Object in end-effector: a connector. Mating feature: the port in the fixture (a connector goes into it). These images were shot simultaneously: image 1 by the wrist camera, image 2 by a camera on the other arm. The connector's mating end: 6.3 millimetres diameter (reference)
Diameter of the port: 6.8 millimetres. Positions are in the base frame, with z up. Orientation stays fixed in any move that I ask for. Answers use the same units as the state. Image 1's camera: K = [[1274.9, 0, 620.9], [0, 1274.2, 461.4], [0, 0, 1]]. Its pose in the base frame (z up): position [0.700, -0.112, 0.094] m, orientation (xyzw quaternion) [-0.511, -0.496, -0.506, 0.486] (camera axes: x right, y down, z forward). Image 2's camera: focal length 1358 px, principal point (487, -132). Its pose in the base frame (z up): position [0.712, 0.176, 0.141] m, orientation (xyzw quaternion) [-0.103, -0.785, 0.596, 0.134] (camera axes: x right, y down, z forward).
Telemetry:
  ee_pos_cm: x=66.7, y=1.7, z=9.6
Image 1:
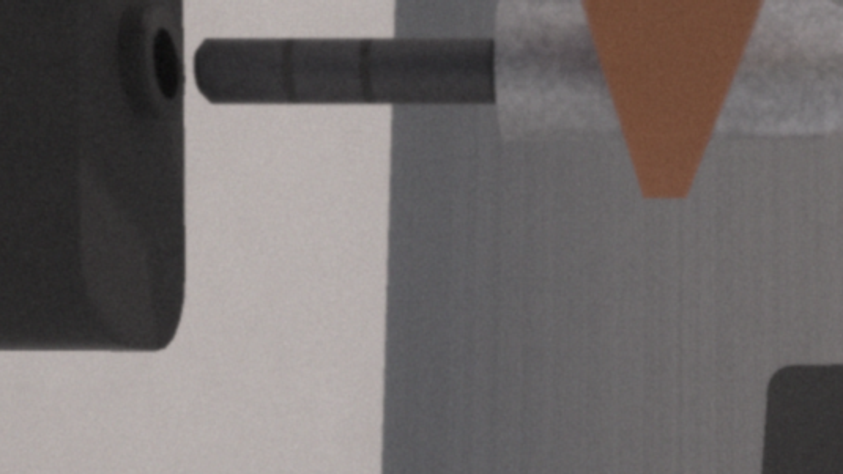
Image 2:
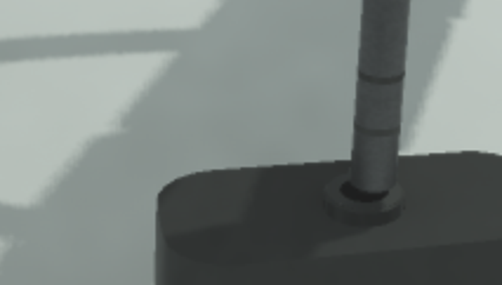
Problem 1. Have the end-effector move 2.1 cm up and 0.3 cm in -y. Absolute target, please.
x=66.7, y=1.4, z=11.7
